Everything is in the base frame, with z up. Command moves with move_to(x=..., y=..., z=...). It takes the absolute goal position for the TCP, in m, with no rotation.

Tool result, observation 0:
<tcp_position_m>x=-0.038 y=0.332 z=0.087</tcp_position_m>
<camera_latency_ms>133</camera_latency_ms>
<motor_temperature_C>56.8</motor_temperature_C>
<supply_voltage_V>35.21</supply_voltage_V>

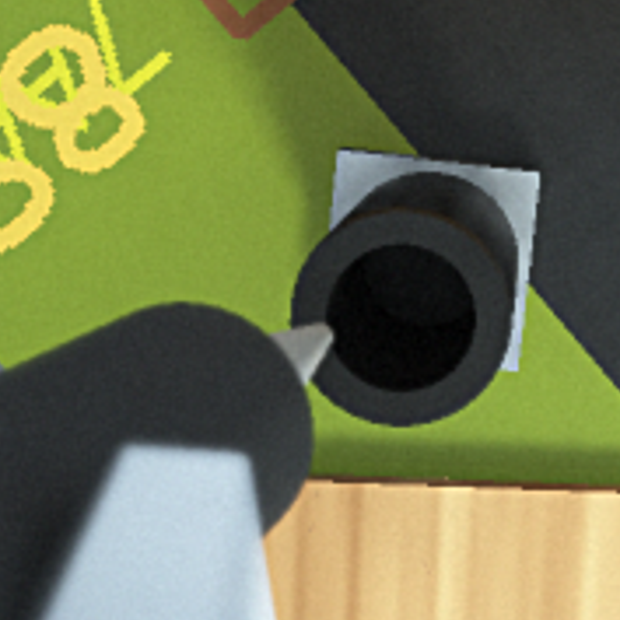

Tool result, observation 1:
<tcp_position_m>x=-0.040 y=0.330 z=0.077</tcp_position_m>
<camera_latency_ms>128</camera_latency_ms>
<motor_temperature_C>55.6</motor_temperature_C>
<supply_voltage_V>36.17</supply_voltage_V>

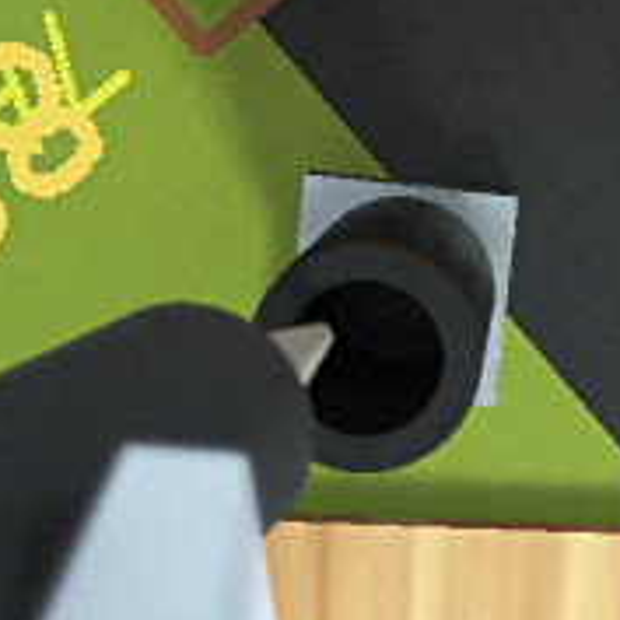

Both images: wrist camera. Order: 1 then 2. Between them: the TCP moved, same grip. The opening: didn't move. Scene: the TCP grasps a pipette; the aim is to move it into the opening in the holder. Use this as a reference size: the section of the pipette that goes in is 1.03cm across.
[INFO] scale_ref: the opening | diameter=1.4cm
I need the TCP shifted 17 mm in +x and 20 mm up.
move_to(x=-0.023, y=0.330, z=0.097)
